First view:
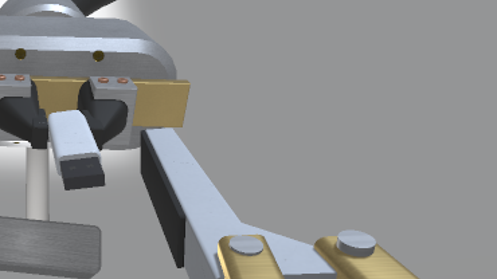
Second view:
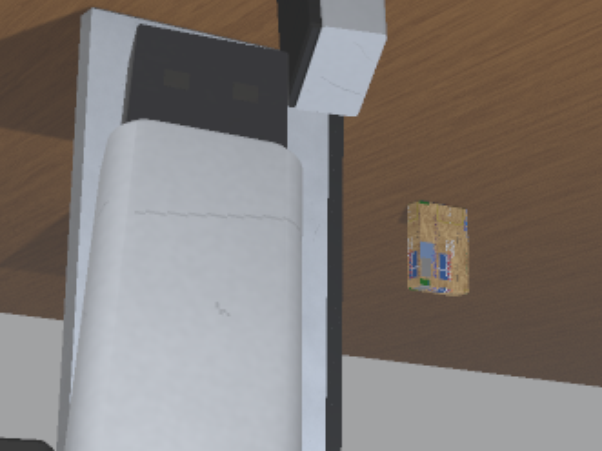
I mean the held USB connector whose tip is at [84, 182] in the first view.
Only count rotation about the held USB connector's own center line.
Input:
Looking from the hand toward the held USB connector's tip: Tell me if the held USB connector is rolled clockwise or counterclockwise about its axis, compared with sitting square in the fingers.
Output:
Clockwise
